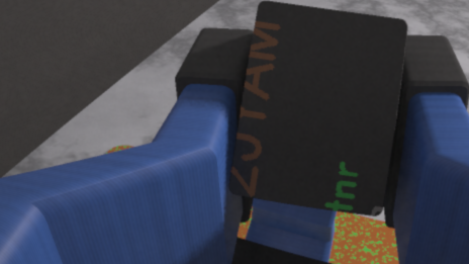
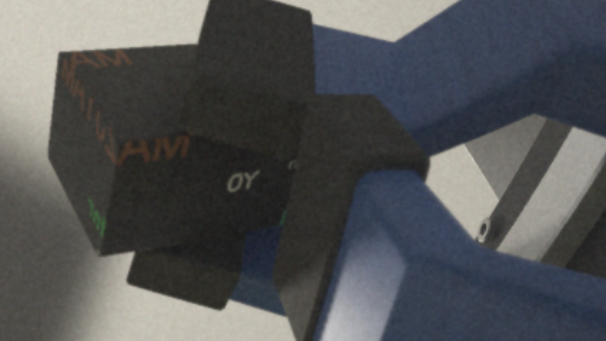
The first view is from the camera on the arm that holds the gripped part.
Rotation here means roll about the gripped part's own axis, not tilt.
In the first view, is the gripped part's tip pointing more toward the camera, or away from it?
Away
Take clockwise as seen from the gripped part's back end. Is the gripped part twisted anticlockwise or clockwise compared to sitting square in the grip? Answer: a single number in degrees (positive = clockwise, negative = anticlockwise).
6
